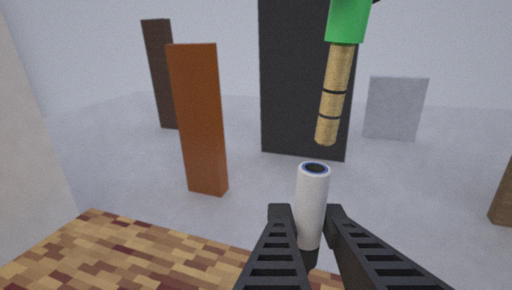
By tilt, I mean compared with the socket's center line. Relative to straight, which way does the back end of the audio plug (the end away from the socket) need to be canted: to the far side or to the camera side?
Far side
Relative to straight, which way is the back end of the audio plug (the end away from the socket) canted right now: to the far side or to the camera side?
Camera side
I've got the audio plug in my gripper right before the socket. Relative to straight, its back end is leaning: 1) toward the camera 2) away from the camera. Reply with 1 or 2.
1
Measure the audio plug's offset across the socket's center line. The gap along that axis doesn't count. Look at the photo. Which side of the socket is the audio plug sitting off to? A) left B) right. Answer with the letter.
B
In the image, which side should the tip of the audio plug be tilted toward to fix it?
Right
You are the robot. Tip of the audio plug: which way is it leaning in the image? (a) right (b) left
b
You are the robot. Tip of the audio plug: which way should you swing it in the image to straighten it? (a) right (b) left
a
